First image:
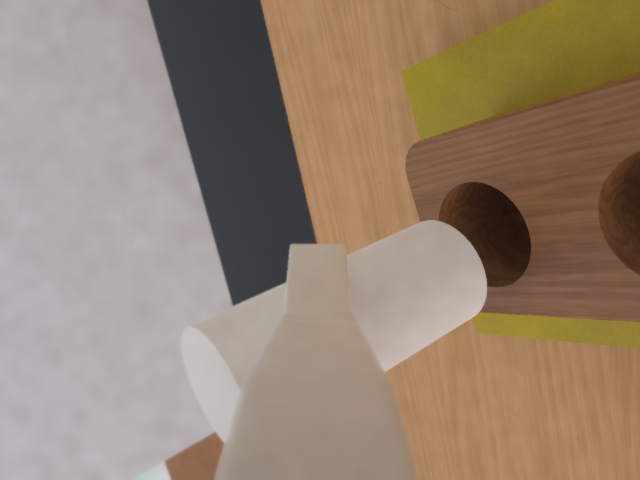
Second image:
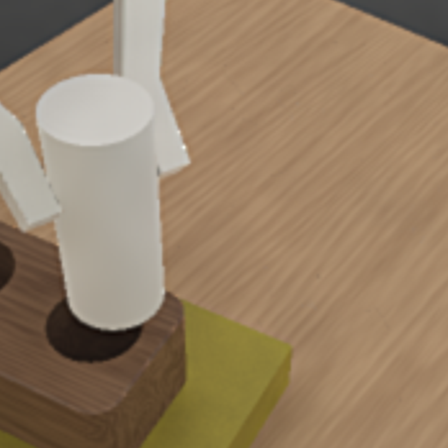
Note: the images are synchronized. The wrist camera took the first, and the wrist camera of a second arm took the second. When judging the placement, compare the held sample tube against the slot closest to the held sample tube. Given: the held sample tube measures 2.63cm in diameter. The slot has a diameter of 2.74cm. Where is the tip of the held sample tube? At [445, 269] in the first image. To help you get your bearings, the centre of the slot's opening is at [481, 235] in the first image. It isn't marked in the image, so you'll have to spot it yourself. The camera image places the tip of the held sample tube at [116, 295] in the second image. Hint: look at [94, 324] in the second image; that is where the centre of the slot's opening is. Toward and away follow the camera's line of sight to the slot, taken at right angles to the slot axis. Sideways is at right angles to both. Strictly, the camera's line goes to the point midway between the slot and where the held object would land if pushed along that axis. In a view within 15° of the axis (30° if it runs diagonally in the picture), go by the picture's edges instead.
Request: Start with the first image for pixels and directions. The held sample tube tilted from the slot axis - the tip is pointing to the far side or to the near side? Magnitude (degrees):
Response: 0°

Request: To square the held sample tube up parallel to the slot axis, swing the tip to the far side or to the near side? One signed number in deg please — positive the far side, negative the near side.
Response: 0

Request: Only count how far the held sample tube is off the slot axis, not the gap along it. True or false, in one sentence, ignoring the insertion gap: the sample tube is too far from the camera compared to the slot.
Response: True, it is too far from the camera.

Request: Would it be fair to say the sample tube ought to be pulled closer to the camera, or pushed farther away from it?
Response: pulled
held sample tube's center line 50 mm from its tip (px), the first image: [278, 358]
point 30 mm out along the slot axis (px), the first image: [394, 279]
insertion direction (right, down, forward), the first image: [0.78, -0.32, 0.53]
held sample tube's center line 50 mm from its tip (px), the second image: [100, 157]
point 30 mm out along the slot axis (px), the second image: [84, 251]
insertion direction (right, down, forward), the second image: [-0.05, 0.66, 0.75]
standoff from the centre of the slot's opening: 10.2 mm
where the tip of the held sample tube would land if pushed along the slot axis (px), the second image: [119, 318]
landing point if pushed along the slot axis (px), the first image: [471, 255]
